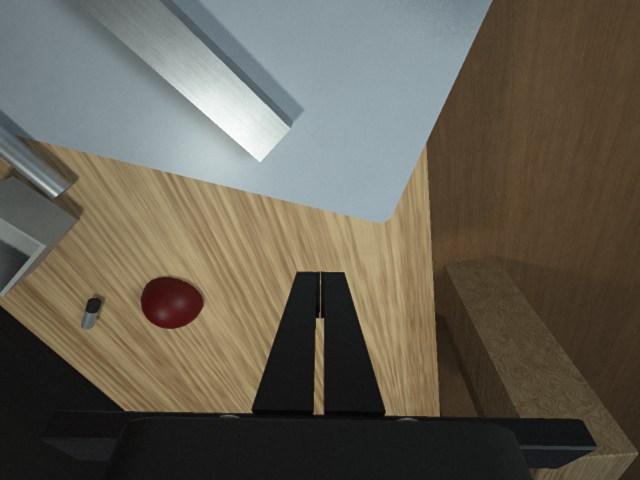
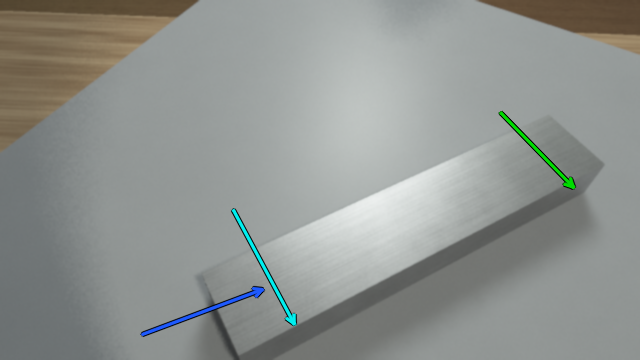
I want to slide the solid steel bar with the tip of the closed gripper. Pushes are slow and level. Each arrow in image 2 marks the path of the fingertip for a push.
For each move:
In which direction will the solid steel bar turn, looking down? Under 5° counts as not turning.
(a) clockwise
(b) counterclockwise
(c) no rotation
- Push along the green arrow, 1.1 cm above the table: a
